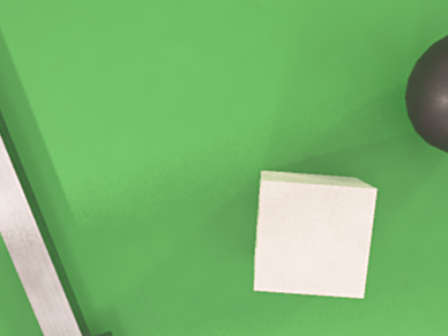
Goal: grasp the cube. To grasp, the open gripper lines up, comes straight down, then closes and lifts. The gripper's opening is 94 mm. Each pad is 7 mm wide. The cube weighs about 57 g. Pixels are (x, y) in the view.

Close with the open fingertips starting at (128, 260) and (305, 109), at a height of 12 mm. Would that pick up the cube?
No.
